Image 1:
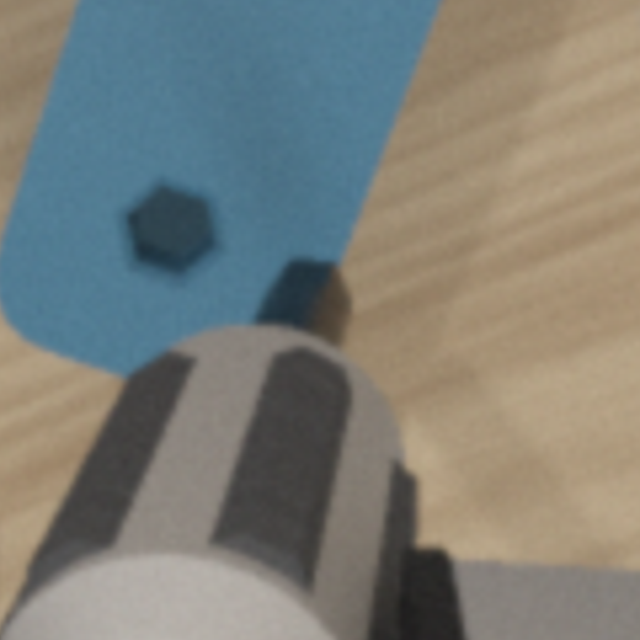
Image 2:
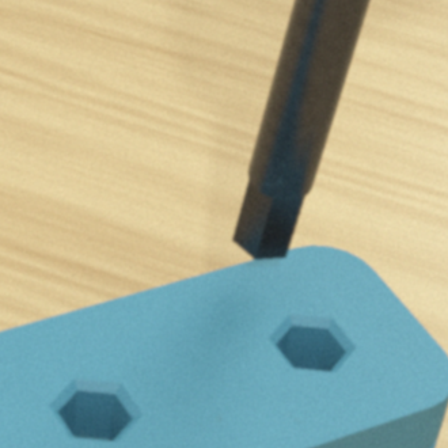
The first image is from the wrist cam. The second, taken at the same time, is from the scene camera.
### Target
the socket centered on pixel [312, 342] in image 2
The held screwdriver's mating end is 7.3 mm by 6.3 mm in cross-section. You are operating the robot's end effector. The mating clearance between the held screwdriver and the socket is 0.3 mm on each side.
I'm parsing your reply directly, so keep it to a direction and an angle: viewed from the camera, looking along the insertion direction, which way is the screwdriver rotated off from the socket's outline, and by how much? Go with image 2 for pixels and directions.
counterclockwise 16°

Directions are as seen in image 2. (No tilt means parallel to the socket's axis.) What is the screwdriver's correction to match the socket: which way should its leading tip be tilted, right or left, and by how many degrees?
Right, 4 degrees

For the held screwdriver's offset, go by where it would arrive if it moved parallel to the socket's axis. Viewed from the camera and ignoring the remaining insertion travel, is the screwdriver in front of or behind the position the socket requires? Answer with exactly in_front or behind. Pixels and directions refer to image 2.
behind

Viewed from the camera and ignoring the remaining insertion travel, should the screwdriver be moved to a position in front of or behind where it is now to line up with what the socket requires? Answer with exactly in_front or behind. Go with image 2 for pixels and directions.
in_front

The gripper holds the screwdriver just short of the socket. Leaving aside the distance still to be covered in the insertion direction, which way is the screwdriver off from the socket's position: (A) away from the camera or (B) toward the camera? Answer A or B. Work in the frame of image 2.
A

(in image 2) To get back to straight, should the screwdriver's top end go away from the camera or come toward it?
Away

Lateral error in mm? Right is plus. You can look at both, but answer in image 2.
-7.7 mm
